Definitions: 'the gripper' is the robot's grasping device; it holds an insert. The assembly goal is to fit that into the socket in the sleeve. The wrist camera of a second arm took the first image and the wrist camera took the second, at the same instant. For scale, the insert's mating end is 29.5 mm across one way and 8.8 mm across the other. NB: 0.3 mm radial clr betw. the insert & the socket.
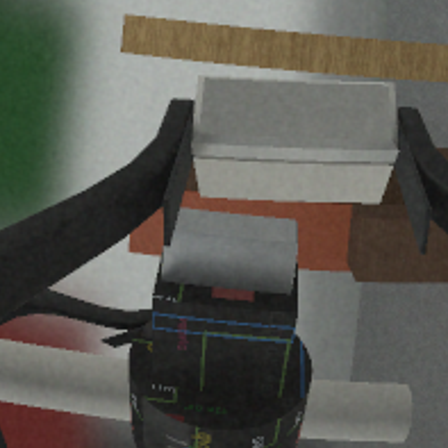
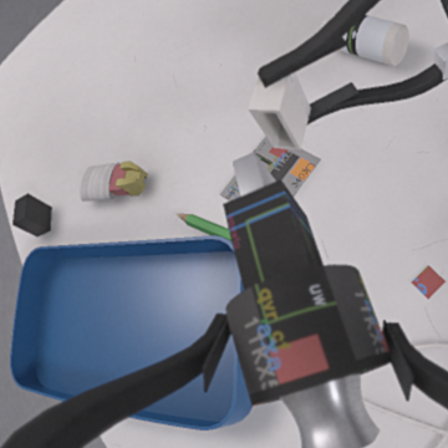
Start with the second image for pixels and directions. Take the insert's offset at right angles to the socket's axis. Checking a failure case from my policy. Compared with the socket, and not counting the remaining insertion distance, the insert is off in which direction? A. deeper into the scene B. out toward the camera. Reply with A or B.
B

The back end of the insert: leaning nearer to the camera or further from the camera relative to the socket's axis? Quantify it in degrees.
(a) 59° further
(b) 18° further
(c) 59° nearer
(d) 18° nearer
d

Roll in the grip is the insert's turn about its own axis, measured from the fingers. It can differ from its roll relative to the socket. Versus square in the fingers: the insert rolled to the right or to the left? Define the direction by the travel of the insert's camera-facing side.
left

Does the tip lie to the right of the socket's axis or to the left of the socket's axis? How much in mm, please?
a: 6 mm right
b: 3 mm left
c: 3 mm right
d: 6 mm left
b

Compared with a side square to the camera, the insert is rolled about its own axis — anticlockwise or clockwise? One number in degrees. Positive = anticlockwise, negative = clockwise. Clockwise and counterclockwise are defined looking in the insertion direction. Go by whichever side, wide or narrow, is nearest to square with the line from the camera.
+13

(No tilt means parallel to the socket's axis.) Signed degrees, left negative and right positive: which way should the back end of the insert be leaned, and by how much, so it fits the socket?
-25°

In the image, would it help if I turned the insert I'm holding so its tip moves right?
Yes
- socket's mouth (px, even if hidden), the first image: (291, 170)
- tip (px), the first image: (232, 224)
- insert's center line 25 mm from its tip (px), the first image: (225, 302)
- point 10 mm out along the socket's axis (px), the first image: (289, 190)
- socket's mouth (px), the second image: (276, 131)
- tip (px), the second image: (257, 174)
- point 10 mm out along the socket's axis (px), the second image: (270, 151)
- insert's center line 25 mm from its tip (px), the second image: (274, 232)
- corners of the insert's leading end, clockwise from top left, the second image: (232, 161), (254, 151), (279, 186), (260, 193)
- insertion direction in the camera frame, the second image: [0.19, -0.94, 0.27]
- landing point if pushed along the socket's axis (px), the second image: (273, 116)
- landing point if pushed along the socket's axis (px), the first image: (228, 178)

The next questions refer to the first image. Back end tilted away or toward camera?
toward

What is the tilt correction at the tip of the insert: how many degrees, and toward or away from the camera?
30° toward the camera
